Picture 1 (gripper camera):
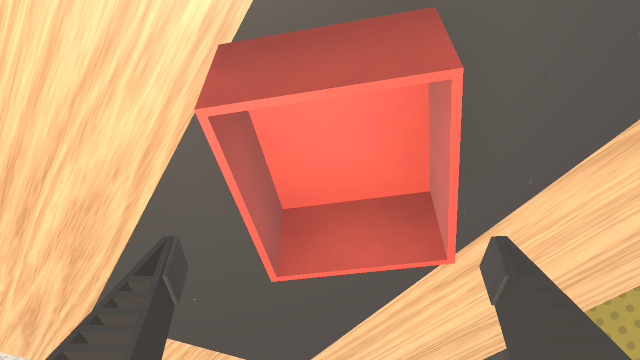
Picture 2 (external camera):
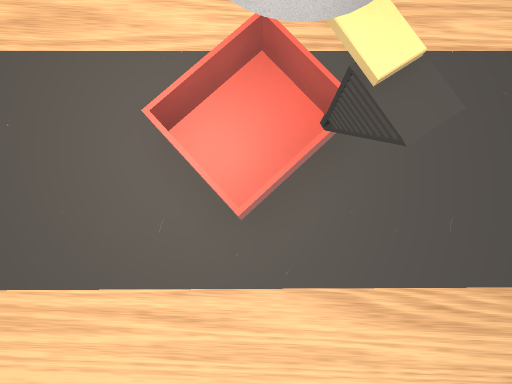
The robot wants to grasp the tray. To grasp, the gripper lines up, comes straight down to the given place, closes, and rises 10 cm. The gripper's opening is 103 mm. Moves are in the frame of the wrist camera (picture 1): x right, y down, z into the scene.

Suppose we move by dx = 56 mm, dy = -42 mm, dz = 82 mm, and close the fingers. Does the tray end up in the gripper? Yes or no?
Yes

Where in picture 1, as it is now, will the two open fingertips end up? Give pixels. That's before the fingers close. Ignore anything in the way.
[337, 146] and [532, 146]

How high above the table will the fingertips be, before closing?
16 mm
